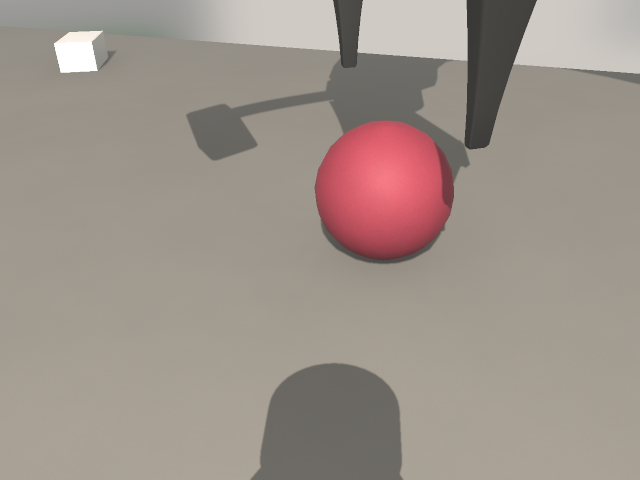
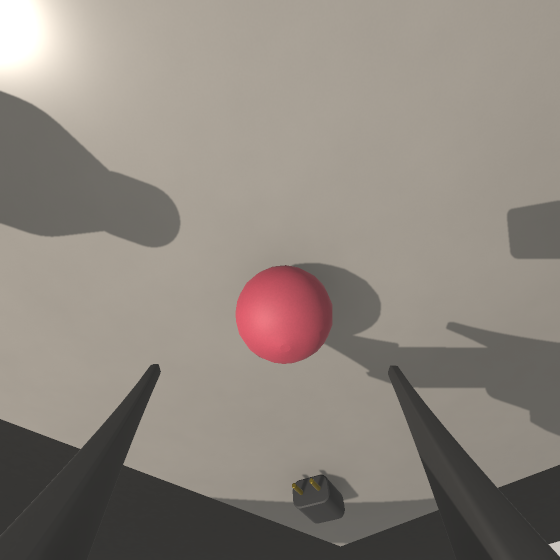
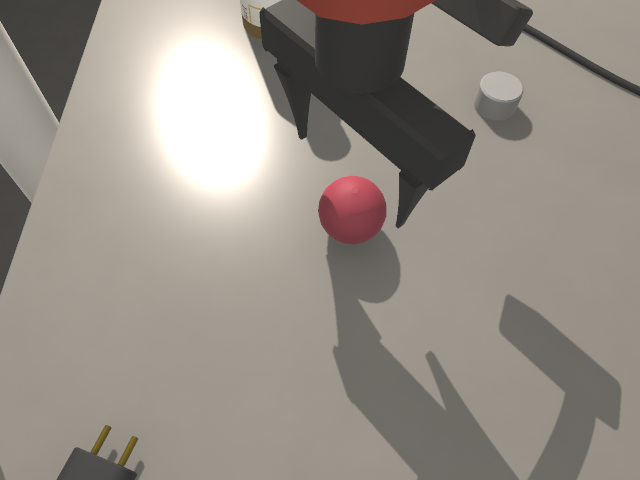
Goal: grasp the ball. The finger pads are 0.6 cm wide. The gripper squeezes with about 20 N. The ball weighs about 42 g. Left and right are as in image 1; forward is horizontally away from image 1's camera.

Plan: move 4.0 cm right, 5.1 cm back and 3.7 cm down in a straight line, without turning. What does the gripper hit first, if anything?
The ball
